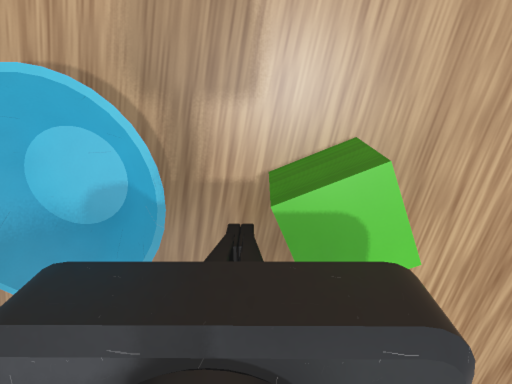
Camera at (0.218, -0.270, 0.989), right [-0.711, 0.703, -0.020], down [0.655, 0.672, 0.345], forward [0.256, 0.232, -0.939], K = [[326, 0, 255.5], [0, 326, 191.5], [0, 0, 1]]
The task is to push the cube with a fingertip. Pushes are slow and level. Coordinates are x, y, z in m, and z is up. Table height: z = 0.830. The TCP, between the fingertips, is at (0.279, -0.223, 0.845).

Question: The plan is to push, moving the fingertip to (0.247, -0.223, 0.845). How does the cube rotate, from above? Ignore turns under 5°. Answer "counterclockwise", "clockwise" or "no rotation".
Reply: clockwise

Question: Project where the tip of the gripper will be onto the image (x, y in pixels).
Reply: (289, 195)
